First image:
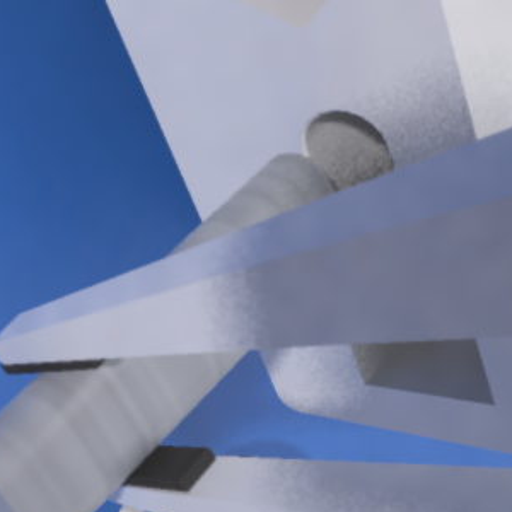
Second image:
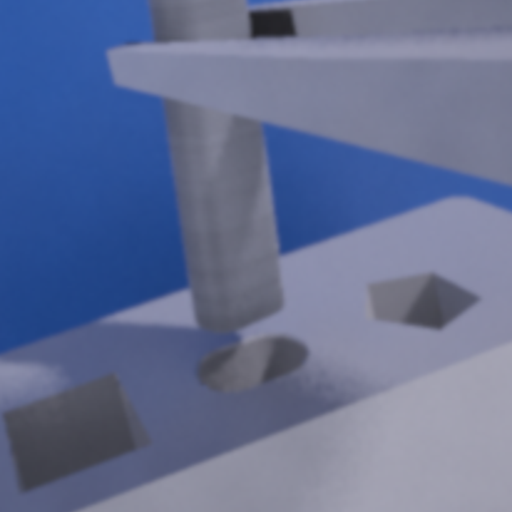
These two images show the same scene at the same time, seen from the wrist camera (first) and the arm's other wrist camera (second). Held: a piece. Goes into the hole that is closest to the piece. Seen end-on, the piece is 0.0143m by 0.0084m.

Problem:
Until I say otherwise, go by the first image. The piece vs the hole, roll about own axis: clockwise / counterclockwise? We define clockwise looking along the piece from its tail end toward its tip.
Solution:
Counterclockwise

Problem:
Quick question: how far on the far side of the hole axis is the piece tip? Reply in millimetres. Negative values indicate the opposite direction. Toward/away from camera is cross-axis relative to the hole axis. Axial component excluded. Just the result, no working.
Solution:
+0.5

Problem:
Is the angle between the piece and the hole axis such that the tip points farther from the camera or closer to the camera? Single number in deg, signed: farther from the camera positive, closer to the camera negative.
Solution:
+5

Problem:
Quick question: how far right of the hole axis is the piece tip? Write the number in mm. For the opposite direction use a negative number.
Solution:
-1.2

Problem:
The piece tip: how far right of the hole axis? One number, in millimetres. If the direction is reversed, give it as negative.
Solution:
-1.2
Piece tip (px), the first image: (307, 205)
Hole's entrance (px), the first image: (351, 171)
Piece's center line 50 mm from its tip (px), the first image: (39, 469)
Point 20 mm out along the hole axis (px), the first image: (256, 275)
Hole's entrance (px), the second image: (251, 360)
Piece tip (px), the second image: (239, 309)
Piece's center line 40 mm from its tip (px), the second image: (203, 45)
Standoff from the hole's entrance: 7.4 mm
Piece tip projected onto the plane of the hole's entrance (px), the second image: (250, 355)
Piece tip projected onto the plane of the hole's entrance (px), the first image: (341, 168)
